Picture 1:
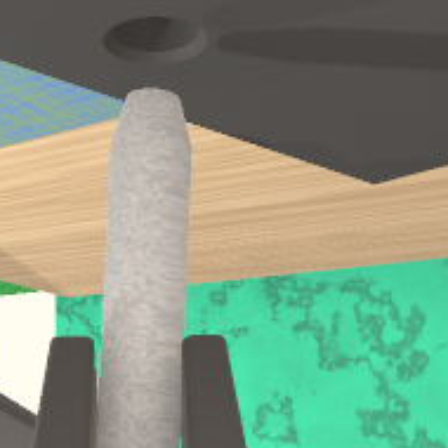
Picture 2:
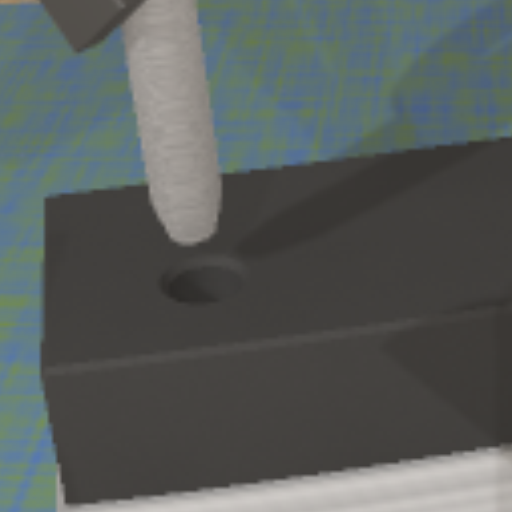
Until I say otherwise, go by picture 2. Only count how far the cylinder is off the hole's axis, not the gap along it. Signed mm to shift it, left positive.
-0.8 mm
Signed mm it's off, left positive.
0.8 mm
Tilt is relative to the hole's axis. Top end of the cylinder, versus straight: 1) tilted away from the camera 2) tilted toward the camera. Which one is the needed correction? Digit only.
1
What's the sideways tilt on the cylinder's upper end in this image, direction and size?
Left, 2°
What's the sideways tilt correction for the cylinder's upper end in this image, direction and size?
Right, 2°
